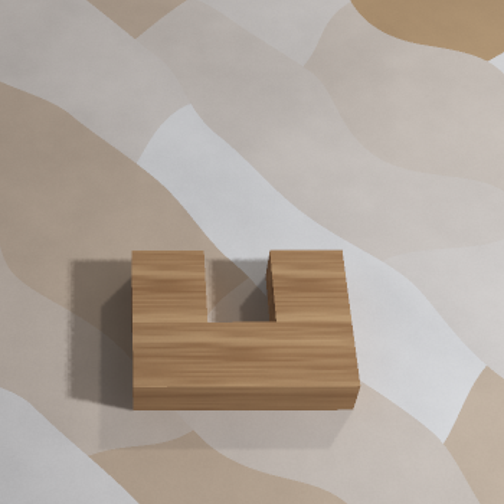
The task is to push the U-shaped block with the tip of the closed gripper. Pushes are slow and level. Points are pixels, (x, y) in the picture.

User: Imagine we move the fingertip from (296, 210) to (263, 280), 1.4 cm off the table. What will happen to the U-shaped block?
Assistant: It slides along with almost no turn.
